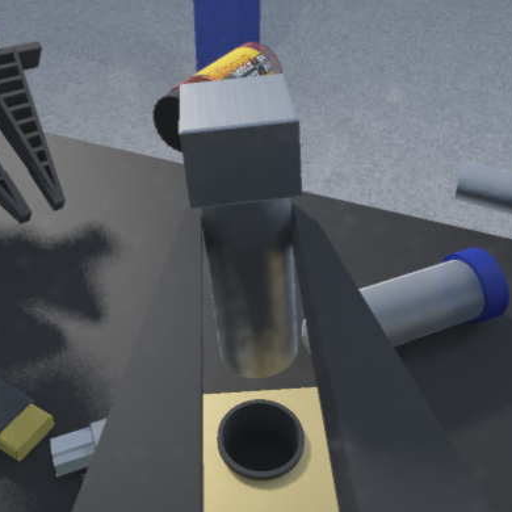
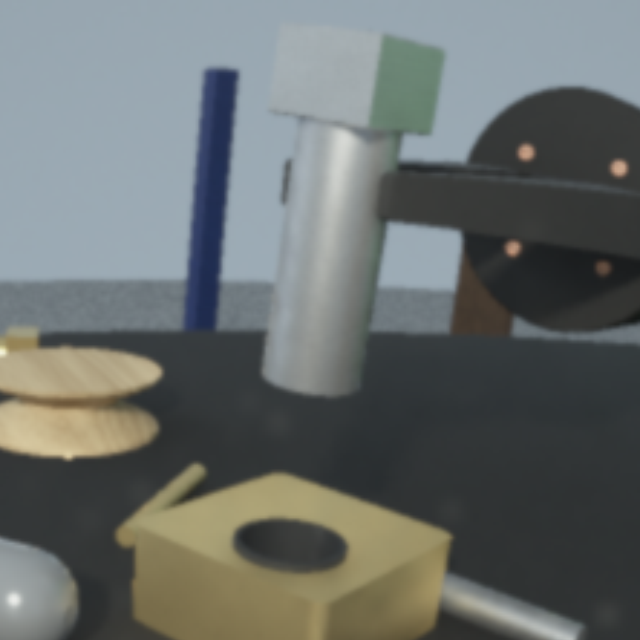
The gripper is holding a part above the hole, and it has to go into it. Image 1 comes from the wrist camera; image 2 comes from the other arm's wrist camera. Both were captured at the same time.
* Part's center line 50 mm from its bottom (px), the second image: (343, 172)
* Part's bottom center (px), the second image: (311, 378)
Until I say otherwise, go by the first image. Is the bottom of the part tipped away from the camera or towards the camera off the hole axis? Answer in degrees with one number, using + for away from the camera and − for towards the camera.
-1
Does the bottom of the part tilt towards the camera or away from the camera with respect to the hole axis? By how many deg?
Towards, 1°
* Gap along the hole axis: 0.0426 m
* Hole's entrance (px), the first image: (260, 435)
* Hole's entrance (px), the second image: (290, 540)
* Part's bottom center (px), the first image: (258, 347)
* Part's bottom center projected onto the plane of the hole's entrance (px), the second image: (293, 541)
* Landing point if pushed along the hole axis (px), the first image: (257, 434)
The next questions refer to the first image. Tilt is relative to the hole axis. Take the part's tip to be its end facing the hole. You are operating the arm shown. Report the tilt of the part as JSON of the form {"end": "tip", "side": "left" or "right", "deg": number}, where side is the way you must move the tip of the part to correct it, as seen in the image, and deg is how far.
{"end": "tip", "side": "left", "deg": 4}
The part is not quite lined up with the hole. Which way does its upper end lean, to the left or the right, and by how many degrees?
To the left, 4°
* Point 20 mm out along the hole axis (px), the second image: (298, 466)
